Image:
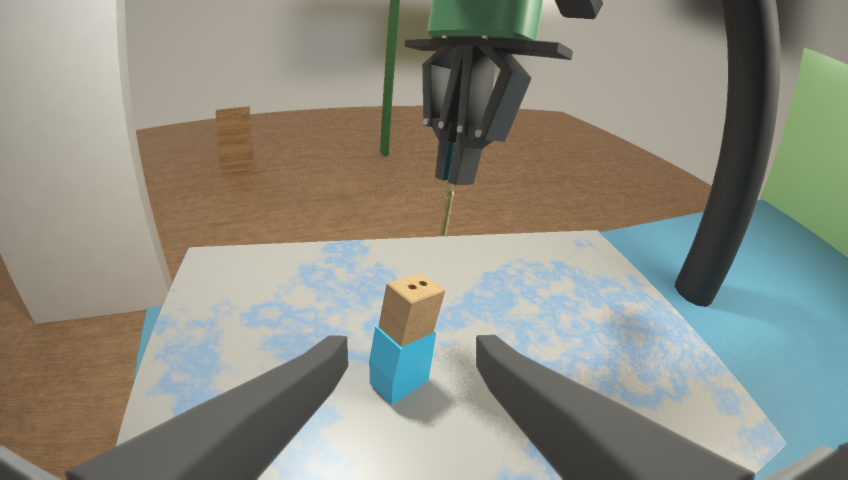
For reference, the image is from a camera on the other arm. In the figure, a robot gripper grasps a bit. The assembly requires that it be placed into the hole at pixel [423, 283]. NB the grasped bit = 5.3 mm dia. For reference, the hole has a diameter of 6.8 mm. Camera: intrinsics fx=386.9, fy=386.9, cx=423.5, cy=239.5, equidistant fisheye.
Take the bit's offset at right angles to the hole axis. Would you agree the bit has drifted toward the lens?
No
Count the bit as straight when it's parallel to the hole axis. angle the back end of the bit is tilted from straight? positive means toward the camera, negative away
-4°
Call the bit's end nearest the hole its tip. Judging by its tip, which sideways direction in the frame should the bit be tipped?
Left
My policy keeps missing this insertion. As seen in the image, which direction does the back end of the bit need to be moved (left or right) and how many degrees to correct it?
Right, 4 degrees
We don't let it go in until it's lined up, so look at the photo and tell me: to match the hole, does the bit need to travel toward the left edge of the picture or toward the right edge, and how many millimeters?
Toward the left edge, 5 mm
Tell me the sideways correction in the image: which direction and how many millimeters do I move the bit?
Left, 5 mm
